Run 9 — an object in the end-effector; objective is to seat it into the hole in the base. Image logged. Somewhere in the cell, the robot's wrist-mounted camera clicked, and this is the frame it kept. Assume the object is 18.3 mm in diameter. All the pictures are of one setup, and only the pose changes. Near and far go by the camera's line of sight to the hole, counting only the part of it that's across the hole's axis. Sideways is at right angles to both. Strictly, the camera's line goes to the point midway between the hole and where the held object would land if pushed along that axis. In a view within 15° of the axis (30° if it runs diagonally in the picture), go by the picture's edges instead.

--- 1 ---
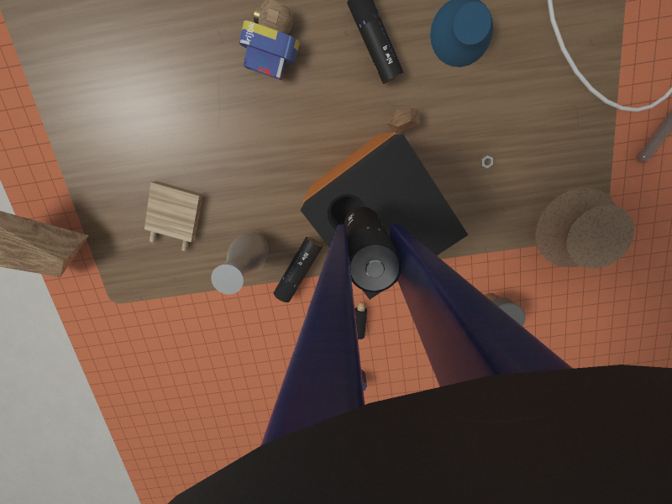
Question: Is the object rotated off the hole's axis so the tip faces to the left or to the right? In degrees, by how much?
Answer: 0.0 degrees
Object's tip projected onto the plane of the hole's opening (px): (358, 213)
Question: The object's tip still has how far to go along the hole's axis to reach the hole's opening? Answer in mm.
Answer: Hard to tell when looking along the axis: roughly 17 to 39 mm. A side view would settle it.

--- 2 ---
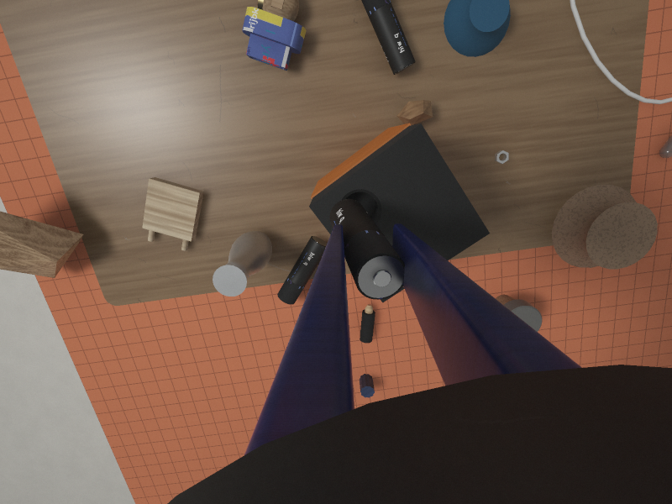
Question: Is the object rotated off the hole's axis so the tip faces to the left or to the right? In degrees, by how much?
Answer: Left, 8.9 degrees
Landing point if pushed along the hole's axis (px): (346, 211)
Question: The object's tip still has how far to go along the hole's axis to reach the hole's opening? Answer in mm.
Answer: Hard to tell when looking along the axis: roughly 4 to 25 mm. A side view would settle it.

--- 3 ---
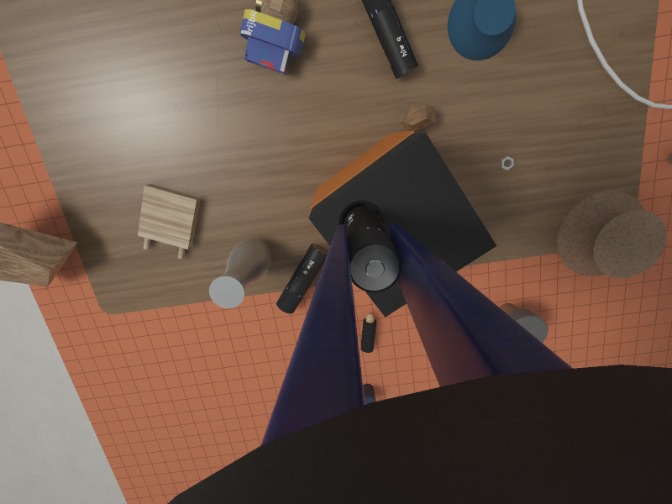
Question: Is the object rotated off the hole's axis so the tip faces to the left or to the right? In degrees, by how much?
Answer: 0.0 degrees
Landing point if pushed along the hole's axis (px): (361, 222)
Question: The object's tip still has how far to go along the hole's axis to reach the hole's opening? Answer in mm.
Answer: Hard to tell when looking along the axis: roughly 0 to 14 mm. A side view would settle it.

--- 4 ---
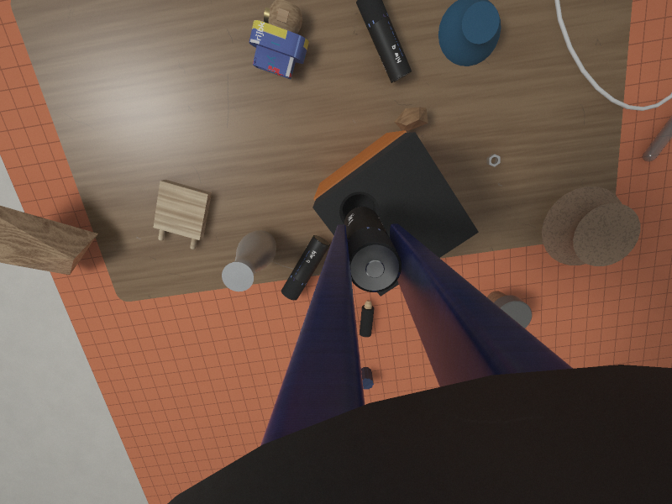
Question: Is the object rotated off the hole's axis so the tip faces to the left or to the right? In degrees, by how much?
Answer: 0.0 degrees
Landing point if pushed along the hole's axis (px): (358, 212)
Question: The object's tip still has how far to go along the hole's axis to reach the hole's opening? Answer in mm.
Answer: Hard to tell when looking along the axis: roughly 20 to 42 mm. A side view would settle it.

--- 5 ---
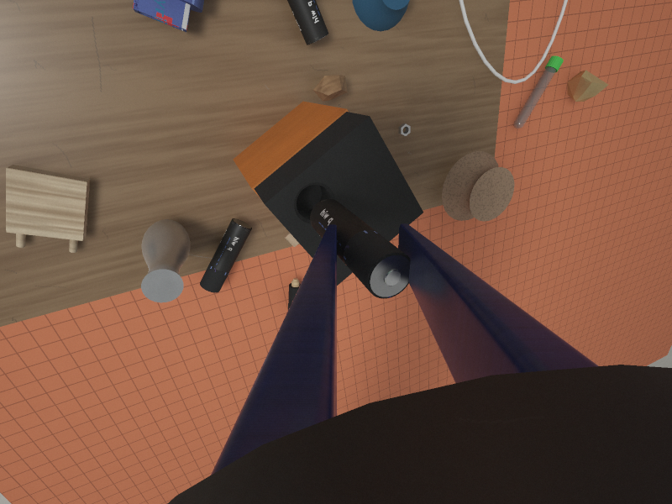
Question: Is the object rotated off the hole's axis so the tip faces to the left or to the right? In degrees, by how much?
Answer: 0.0 degrees
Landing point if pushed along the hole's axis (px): (315, 205)
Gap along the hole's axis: 19.0 mm

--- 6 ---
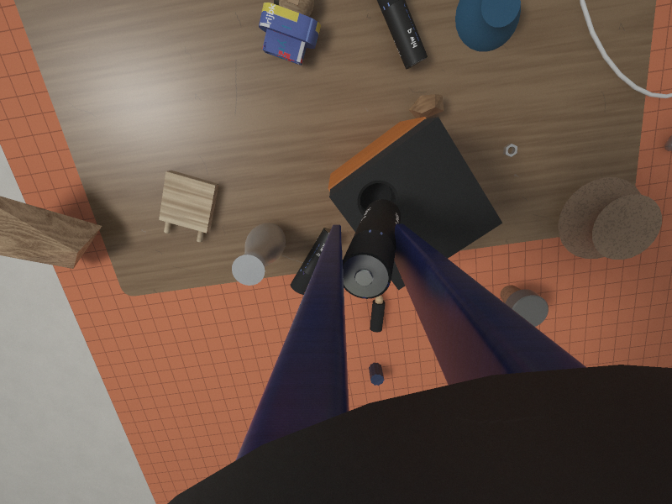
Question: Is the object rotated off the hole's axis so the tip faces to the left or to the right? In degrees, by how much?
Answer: Right, 12.2 degrees
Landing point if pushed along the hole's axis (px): (377, 207)
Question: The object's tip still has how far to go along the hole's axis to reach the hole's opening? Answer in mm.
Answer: Hard to tell when looking along the axis: roughly 13 to 35 mm. A side view would settle it.

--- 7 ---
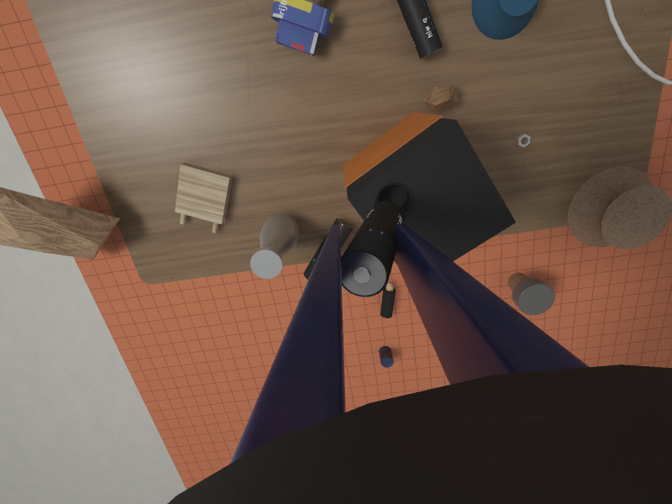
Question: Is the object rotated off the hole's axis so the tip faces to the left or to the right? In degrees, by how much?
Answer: Right, 12.8 degrees
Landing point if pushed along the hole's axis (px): (380, 203)
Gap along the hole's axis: 28.2 mm

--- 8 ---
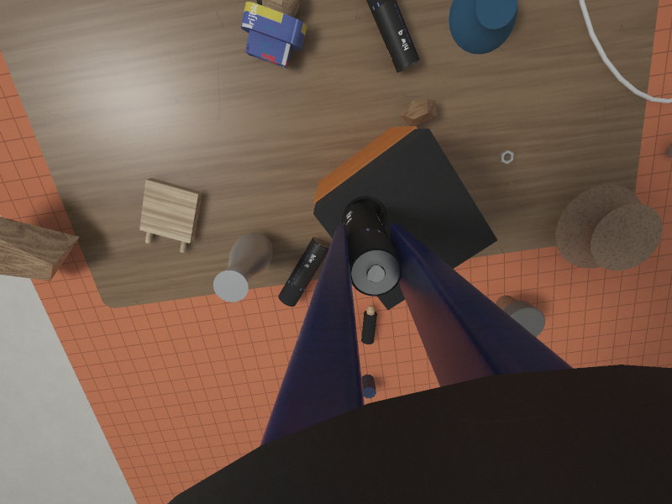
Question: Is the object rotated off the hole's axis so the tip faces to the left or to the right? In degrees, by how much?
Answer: Left, 0.8 degrees
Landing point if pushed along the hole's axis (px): (358, 217)
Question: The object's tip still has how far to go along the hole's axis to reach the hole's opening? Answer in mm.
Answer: Hard to tell when looking along the axis: roughly 0 to 18 mm. A side view would settle it.
